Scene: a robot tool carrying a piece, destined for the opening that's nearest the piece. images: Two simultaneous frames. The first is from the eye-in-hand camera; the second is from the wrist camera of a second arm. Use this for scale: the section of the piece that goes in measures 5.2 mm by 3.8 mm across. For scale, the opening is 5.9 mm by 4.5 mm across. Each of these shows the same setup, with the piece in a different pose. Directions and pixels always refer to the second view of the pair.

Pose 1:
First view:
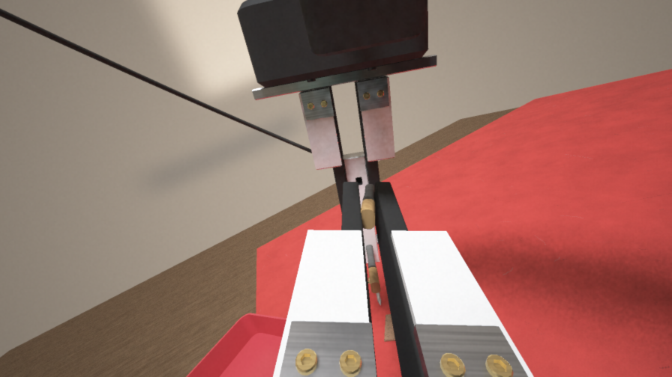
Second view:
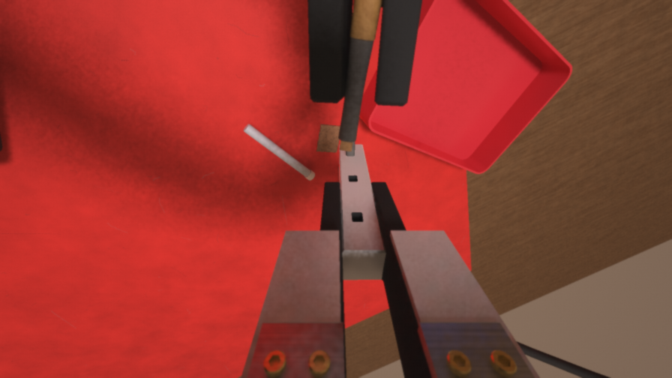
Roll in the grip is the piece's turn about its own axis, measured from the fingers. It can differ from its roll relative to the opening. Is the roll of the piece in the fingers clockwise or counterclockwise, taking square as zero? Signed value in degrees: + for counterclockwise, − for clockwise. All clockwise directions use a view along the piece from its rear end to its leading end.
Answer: +3
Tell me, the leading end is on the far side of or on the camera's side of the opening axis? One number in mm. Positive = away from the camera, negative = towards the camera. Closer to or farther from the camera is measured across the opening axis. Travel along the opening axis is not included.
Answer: -4
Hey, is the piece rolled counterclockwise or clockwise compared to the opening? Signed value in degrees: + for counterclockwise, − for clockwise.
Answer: -6
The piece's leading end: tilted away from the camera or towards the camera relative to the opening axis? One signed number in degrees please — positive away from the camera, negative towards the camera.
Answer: +6

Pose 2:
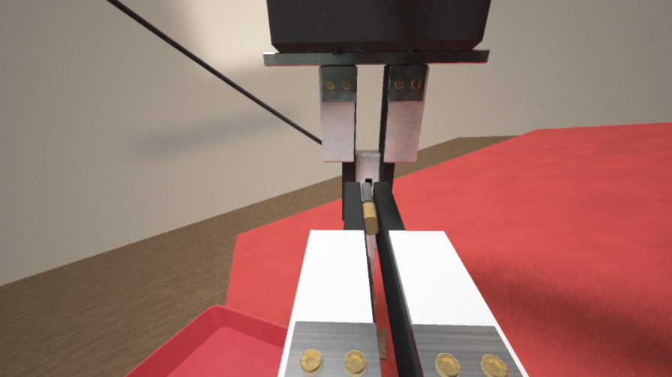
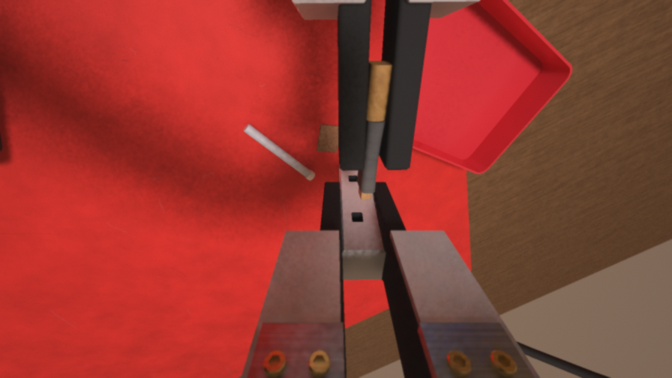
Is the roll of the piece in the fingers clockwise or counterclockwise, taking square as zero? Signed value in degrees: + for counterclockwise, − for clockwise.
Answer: +6
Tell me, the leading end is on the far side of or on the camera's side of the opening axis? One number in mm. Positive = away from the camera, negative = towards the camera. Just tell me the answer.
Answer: 0
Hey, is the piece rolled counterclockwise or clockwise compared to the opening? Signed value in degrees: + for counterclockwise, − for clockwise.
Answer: +7
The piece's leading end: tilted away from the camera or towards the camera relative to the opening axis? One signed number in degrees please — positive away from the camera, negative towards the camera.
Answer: 0

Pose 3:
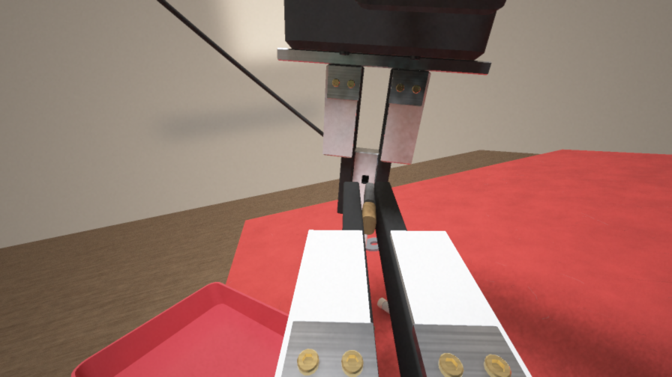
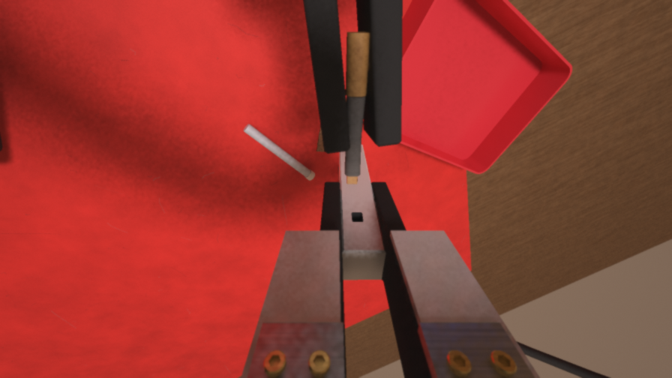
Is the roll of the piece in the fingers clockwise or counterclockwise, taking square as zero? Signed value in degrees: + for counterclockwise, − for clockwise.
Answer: -8
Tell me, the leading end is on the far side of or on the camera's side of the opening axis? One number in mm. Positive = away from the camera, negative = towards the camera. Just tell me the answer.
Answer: 0
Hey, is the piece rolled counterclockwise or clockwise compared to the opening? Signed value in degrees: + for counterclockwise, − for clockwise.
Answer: -2
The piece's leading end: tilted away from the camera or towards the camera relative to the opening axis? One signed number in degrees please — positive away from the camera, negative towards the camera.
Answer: 0

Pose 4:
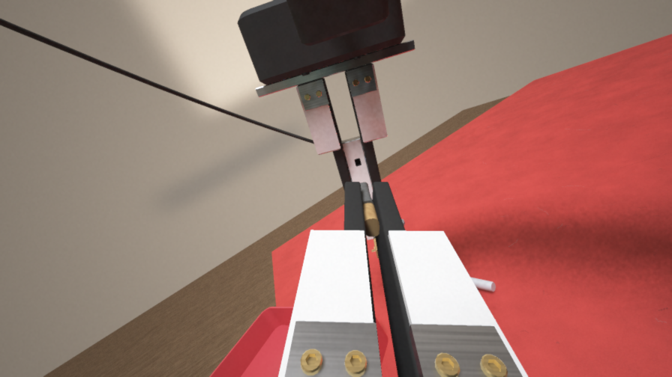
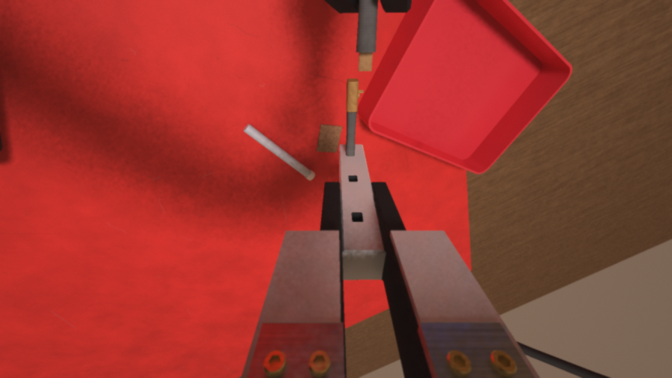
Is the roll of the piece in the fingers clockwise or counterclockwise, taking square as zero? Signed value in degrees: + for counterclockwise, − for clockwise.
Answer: +8
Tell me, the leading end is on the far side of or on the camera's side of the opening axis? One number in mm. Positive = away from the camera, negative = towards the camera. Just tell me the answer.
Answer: +4
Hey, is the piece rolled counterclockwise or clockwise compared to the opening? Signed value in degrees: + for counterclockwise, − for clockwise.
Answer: -7
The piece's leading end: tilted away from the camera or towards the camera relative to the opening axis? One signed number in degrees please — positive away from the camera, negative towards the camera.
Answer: -2
